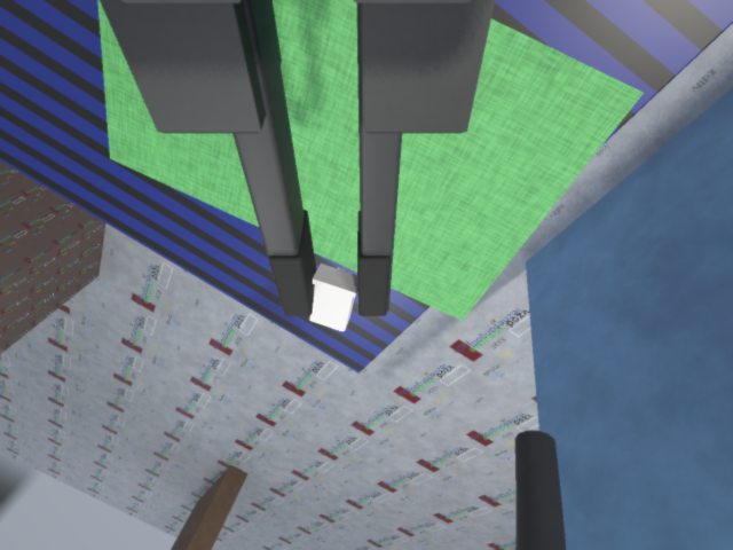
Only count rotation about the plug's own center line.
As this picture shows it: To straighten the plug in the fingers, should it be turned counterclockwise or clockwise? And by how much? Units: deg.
Counterclockwise, 15°
